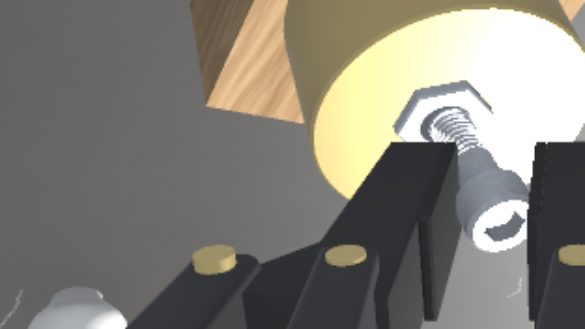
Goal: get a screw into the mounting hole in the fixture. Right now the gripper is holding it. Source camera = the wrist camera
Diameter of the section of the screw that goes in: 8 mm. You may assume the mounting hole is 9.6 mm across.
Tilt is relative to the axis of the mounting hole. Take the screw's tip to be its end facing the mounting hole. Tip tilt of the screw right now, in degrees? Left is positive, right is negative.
+5°
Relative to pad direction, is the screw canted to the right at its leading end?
No
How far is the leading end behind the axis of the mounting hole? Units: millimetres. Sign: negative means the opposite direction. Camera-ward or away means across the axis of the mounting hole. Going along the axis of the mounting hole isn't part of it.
-0.6
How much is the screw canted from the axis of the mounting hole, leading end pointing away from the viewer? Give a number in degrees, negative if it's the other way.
6
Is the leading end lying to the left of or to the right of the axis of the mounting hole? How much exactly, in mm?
Right, 0.7 mm
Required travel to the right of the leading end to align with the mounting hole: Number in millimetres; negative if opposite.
-0.7
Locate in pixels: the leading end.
[449, 124]
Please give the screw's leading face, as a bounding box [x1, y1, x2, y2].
[429, 106, 469, 140]
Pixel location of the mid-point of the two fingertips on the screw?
[497, 186]
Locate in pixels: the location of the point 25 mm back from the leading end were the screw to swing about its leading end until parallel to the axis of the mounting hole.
[489, 229]
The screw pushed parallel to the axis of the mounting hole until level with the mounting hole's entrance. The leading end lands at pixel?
[448, 121]
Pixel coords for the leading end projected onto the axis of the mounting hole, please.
[446, 127]
